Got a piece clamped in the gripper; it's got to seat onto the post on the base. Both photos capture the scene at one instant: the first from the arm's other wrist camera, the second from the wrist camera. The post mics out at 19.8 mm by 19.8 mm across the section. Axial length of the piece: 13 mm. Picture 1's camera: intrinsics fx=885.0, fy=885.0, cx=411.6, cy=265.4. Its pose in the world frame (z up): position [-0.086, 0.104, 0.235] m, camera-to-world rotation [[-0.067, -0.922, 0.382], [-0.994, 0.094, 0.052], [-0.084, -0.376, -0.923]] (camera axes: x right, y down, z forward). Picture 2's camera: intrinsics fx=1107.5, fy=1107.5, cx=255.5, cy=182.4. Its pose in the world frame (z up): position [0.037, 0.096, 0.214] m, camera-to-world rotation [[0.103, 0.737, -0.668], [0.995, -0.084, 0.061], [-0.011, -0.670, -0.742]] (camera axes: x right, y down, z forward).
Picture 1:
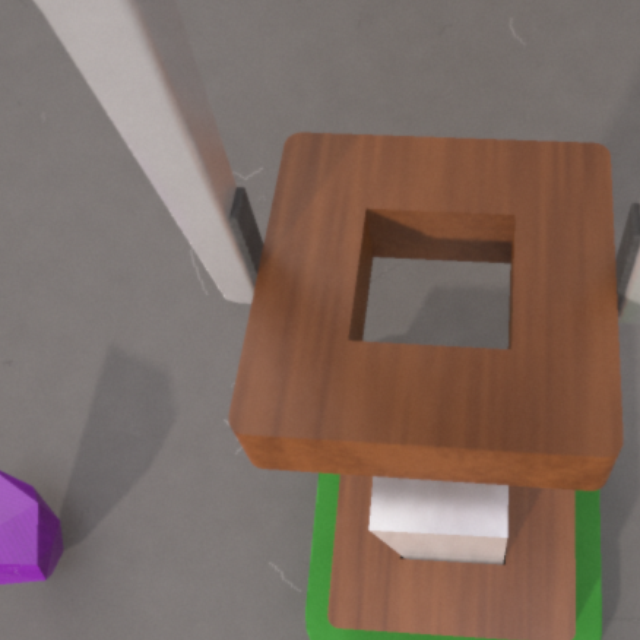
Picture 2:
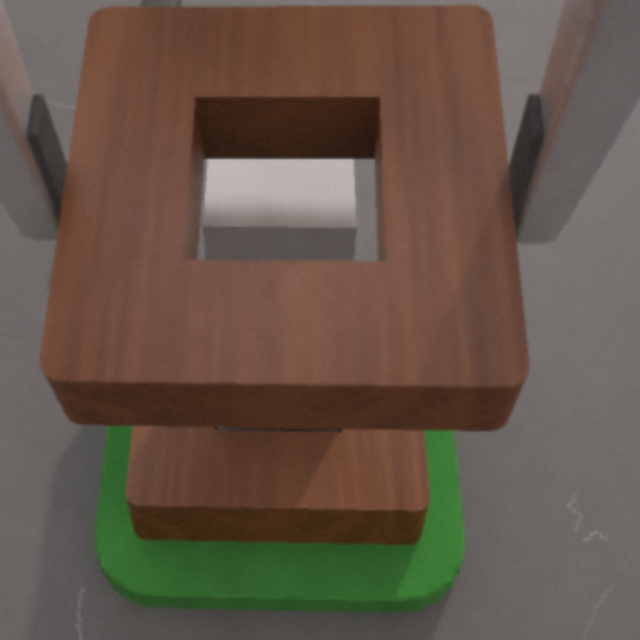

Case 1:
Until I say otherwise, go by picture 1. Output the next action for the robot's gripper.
Tilt the piece's back end 2 deg left and 10 deg toward the bottom of the picture, pivoting on its bottom. Shift the piece 18.8 mm toward the bottom of the picture. Then slide it straight on.

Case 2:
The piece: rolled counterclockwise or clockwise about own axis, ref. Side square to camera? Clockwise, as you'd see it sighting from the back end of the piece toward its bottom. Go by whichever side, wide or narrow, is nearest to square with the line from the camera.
Clockwise
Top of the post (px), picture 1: (441, 463)
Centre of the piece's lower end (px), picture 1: (436, 320)
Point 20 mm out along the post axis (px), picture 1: (432, 436)
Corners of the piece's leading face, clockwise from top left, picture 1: (299, 183), (598, 195), (608, 493), (246, 468)
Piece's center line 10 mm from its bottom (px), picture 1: (435, 285)
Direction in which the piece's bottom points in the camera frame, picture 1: [0.04, 0.53, 0.85]
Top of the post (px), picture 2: (280, 170)
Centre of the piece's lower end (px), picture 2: (287, 233)
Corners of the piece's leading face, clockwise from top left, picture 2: (107, 71), (477, 71), (511, 432), (61, 425)
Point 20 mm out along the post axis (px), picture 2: (281, 58)
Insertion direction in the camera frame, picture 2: [0.01, 0.67, 0.74]
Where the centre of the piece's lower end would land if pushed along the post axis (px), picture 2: (287, 282)
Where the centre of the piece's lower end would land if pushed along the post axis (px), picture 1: (440, 340)

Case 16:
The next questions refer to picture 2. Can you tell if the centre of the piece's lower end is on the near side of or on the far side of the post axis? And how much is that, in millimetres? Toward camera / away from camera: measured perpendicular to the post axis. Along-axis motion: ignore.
18.8 mm to the near side

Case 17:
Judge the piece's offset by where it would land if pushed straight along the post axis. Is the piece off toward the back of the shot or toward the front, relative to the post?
Toward the front
